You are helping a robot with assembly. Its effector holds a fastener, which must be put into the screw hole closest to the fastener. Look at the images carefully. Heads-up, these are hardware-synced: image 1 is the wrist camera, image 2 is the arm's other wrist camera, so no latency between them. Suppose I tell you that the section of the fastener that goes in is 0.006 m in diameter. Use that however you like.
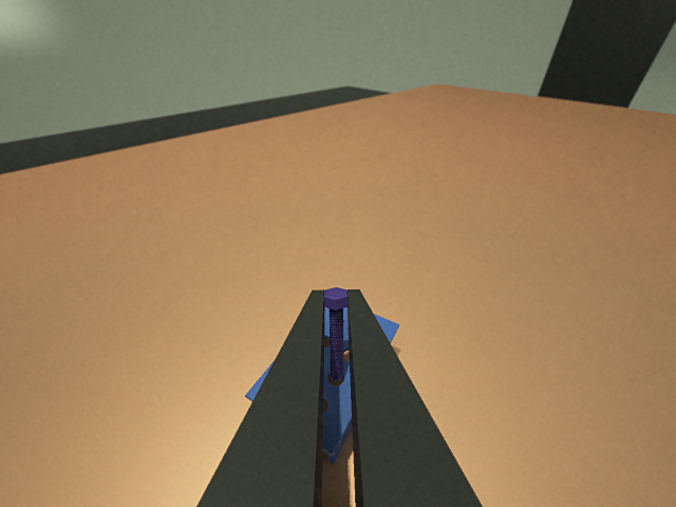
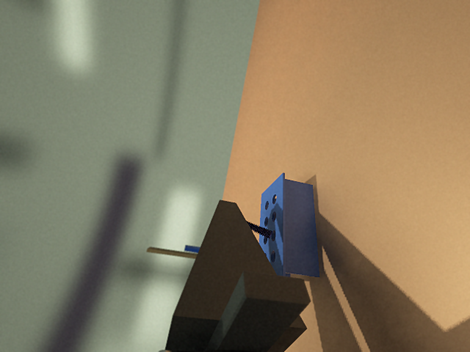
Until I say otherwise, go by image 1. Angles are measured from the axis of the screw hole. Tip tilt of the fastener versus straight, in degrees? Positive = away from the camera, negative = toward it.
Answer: -20°
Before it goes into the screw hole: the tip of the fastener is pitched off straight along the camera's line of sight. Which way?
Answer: Toward the lens
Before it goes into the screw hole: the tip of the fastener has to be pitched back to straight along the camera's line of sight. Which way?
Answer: Away from the lens
